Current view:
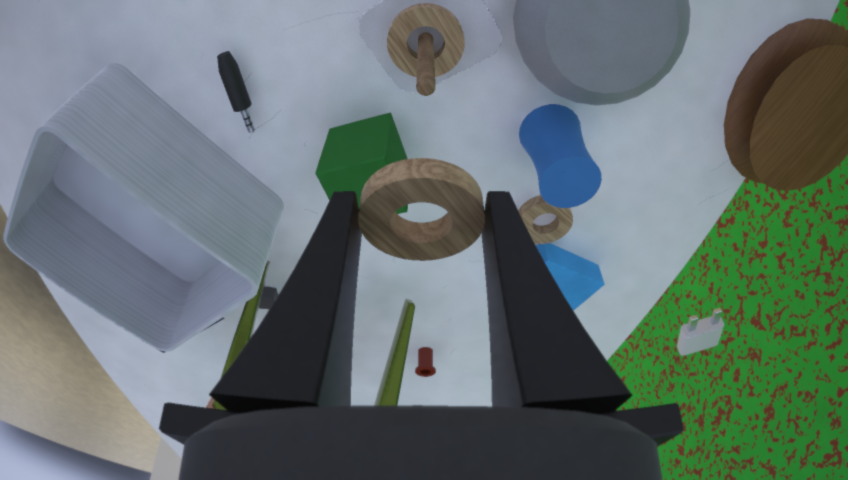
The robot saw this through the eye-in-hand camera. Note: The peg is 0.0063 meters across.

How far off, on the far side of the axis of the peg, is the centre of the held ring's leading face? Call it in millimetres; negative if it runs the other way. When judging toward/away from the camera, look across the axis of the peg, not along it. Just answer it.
11
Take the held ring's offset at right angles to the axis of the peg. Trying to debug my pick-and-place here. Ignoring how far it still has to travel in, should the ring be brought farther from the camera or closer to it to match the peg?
Closer
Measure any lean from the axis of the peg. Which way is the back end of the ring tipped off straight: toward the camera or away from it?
The back end is tipped away from the camera.
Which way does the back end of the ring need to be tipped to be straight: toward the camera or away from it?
The back end needs to be tipped toward the camera.
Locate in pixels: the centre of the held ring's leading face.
(421, 203)
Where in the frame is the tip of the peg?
(425, 89)
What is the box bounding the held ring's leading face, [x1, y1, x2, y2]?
[360, 157, 482, 240]
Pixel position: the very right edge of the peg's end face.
(431, 89)
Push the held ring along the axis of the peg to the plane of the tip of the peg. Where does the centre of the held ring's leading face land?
(422, 117)
